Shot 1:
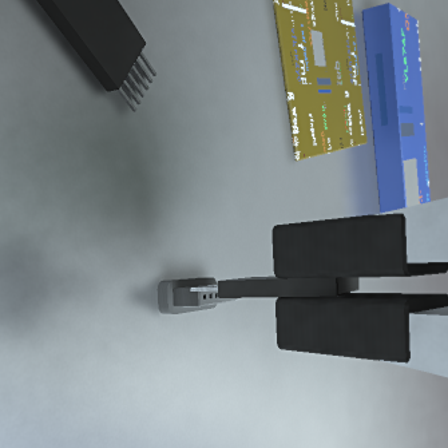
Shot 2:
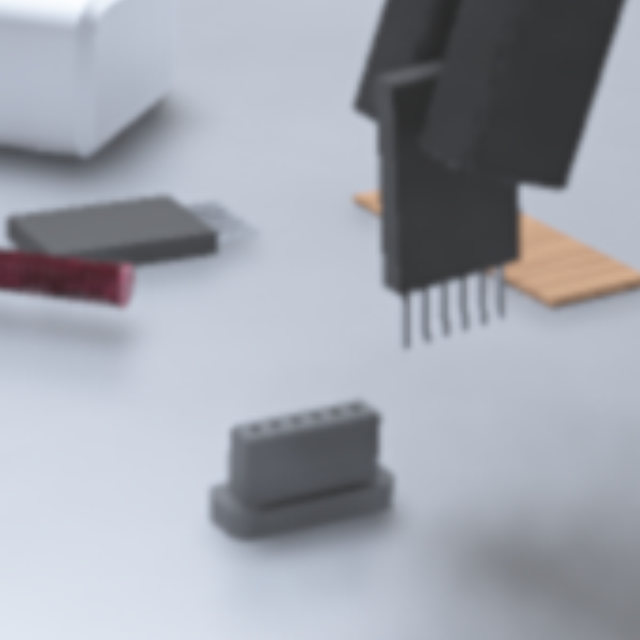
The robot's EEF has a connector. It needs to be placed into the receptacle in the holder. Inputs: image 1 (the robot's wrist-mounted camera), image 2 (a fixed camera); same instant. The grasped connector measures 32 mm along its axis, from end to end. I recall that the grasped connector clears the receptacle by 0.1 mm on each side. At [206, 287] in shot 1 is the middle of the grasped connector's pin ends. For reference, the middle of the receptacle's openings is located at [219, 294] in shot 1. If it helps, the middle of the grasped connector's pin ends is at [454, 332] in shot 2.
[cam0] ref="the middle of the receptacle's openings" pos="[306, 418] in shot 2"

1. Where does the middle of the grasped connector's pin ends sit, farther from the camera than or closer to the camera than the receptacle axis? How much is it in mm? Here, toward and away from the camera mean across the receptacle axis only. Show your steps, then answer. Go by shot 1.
Shot 1: tip at [206, 287], receptacle at [219, 294]
Shot 2: tip at [454, 332], receptacle at [306, 418]
Let g be the gap along the axis, d the offset away from shot 1's camera, and s the offset downward in shot 1
s ≈ -1.7 mm
In shot 1 it looks -2.9 mm out along the axis: 0.83 g + 0.56 d = -2.9
In shot 2 it looks 16.2 mm across the axis (right is positive): -0.89 d - 0.46 s = 16.2
Solving: g = 8.2 mm, d = -17.3 mm
Answer: Closer, 17.3 mm
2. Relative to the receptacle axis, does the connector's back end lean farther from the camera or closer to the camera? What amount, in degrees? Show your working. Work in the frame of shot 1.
If it were straight, the connector would be seen about 54° from end-on
It's seen about 60° from end-on
Its back end leans 60 - 54 = 6° farther from the camera, so its tip points closer to the camera
Answer: Farther, 6 degrees
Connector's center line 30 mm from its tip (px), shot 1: [338, 284]
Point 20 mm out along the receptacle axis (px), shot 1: [289, 294]
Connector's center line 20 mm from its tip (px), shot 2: [449, 168]
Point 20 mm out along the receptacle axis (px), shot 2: [314, 249]
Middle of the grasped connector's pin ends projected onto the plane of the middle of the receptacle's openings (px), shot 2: [449, 400]
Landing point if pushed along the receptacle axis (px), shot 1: [176, 288]
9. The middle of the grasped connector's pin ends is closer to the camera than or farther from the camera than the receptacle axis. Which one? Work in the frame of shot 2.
Farther
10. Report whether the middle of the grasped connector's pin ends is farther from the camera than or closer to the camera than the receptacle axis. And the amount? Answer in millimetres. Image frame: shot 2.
Farther, 6.9 mm
